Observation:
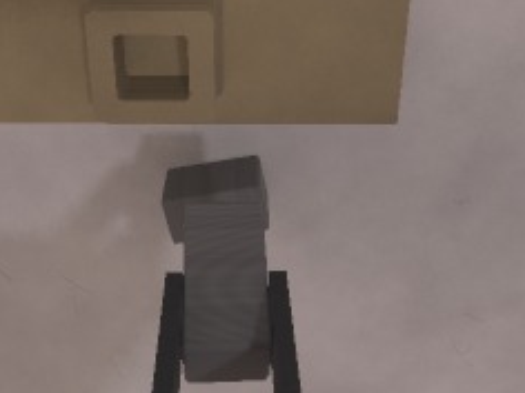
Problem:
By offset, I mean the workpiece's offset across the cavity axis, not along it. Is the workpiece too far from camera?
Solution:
Yes

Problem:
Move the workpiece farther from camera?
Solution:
No

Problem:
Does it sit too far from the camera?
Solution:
Yes.

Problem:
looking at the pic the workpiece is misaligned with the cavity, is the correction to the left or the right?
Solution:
to the left

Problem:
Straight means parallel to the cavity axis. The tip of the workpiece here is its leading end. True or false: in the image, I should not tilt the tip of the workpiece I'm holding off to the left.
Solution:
True

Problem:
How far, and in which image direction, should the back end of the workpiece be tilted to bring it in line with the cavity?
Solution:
6° to the left

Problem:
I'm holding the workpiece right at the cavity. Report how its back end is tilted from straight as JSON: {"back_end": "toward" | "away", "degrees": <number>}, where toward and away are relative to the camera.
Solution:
{"back_end": "away", "degrees": 18}

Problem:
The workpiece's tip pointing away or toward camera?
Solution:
toward

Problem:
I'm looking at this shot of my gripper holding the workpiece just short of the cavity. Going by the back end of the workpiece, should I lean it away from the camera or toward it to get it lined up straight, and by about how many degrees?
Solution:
Toward the camera, 18°
